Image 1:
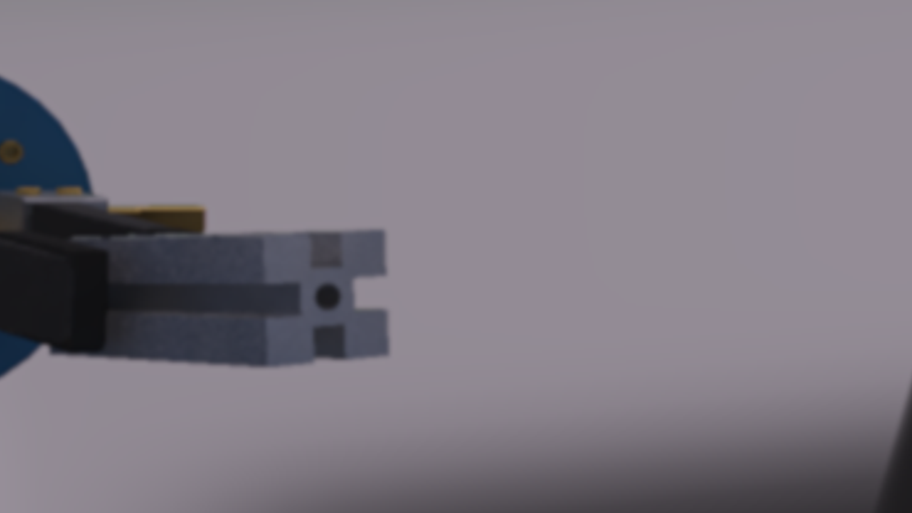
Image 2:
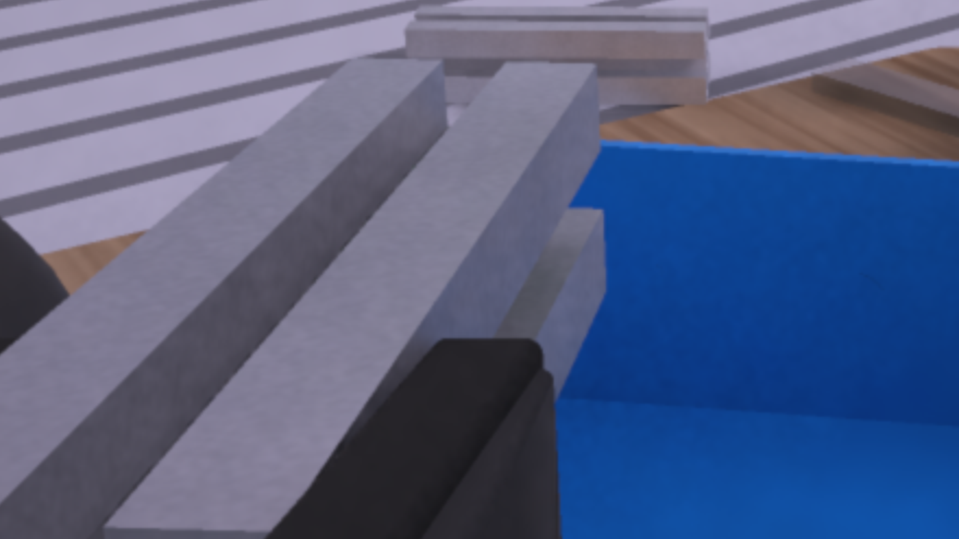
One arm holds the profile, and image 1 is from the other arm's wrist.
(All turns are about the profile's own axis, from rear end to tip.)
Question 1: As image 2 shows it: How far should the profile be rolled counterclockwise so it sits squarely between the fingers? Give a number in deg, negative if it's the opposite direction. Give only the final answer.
1
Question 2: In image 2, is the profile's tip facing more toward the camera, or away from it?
away
